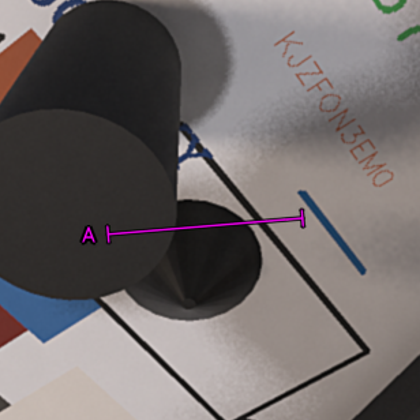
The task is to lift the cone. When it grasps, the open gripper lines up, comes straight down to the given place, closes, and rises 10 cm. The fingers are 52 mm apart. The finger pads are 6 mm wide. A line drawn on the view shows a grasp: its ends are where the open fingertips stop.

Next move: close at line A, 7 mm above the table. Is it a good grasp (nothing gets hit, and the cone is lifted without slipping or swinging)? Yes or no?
No
